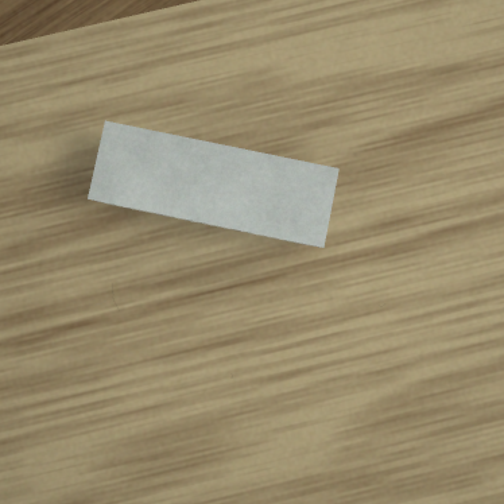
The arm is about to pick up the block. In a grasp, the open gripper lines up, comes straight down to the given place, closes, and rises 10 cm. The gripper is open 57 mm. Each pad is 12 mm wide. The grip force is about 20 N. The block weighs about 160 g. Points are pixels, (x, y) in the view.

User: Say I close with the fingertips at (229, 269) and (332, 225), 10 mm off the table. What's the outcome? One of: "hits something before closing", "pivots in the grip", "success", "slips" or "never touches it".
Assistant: slips
